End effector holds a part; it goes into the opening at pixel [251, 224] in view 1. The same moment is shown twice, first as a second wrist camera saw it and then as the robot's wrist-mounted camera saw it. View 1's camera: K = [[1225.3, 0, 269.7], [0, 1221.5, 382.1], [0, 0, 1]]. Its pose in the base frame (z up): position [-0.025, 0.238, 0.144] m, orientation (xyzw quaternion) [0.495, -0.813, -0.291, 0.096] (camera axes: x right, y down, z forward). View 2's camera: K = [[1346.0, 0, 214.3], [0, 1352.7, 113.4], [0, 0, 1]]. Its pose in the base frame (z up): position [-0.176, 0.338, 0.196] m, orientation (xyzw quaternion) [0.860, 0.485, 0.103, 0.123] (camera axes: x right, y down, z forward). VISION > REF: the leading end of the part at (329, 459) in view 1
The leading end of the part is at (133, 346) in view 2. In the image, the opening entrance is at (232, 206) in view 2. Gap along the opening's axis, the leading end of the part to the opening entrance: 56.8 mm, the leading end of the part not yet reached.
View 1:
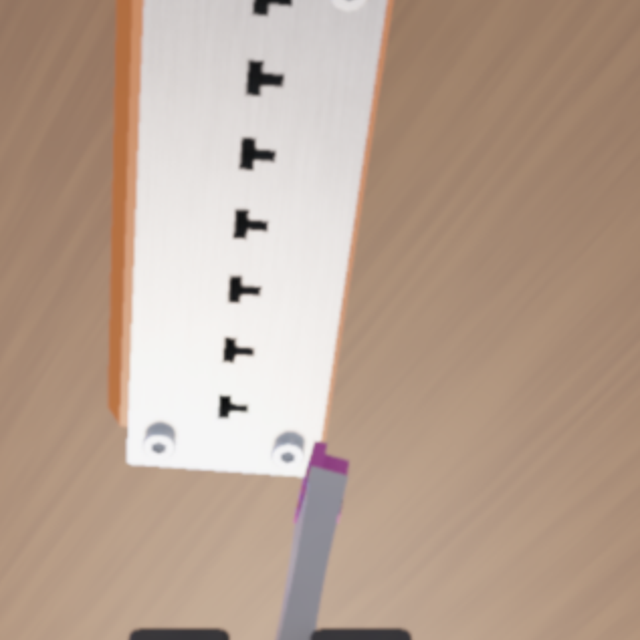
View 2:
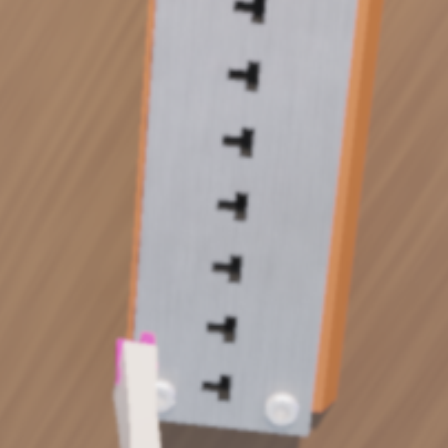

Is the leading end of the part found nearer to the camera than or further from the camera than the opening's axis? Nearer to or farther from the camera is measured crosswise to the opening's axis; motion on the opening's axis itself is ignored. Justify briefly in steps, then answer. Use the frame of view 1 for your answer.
View 1: tip at (329, 459), opening at (251, 224)
View 2: tip at (133, 346), opening at (232, 206)
Let g be the gap along the axis, d the offset away from view 1's camera, and s the offset to the right in view 1
s ≈ 10.1 mm
In view 1 it looks 27.9 mm out along the axis: 0.47 g + 0.88 d - 0.05 s = 27.9
In view 2 it looks 21.3 mm out along the axis: 0.37 g - 0.91 d + 0.18 s = 21.3
Solving: g = 57.1 mm, d = 1.8 mm
So: further

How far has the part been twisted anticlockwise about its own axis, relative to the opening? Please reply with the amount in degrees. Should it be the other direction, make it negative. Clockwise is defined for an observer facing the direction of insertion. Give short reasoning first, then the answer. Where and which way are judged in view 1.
Across its tip, its midline runs from (309, 454) to (348, 464)
Matched to the opening, that would run from (309, 455) to (349, 462)
So it's rolled about 7° clockwise
So: -7

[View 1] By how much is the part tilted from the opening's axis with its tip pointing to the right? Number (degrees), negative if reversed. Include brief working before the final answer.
Tip at (329, 459)
20 mm back along its center line: (306, 574)
If it were straight, that would be at (336, 577)
The difference has a component of 29.5 px to the left
At about 9.31 px/mm, that's 29.5 / 9.31 = 3.2 mm
Its back end leans asin(3.2 / 20) = 9° that way, so its tip points to the right
So: 9
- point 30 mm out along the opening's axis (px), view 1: (248, 328)
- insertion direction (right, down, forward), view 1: [0.00, -0.58, 0.81]
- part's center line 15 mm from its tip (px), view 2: (136, 401)
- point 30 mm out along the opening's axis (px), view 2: (220, 276)
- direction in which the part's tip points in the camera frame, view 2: [-0.08, -0.31, 0.95]
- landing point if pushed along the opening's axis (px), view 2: (175, 198)
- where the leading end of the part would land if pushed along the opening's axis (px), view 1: (315, 232)
